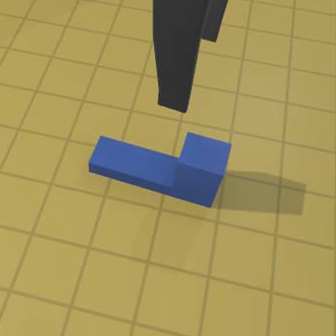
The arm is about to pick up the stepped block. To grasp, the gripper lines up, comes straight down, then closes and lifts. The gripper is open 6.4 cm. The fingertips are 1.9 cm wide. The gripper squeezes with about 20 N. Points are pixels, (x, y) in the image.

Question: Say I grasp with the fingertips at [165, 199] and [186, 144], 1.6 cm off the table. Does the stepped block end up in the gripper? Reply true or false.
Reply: true
